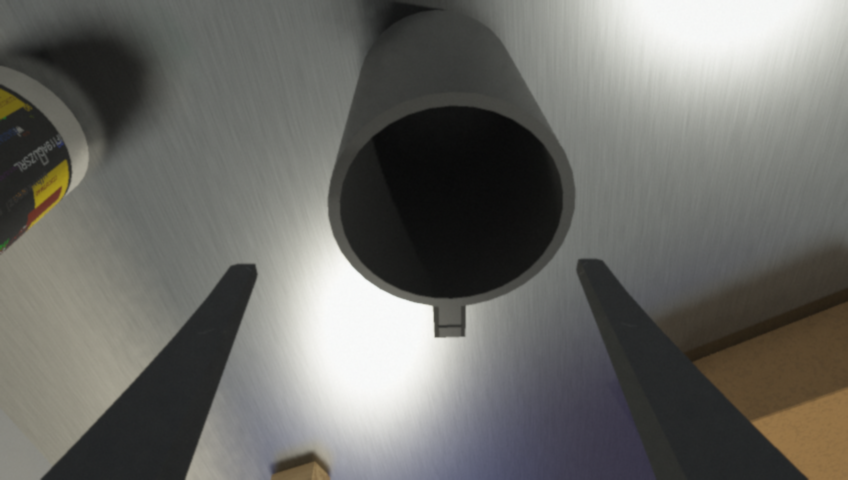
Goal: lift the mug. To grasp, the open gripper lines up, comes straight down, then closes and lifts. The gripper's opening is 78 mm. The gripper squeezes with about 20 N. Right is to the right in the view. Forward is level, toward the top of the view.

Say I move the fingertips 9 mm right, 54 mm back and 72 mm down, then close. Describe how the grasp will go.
It's held firmly, and lifts cleanly.
